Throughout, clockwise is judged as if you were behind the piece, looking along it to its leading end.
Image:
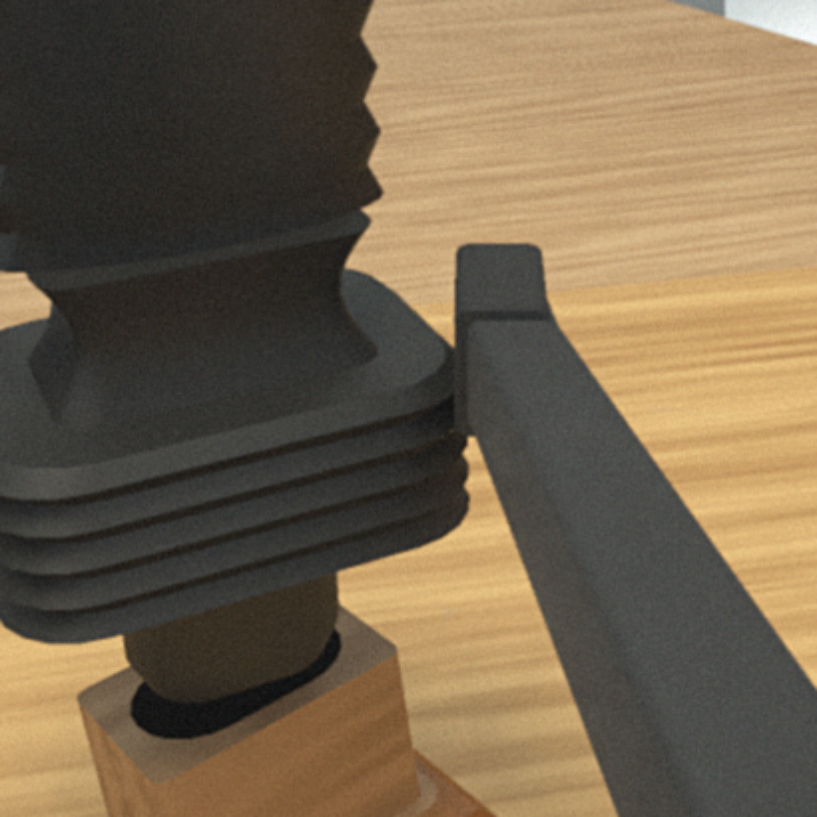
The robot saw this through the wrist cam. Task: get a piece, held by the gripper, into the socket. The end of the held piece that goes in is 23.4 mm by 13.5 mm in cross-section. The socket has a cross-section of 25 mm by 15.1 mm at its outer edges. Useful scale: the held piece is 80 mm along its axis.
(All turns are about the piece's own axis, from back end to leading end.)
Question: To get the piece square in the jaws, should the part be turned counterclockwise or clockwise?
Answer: clockwise
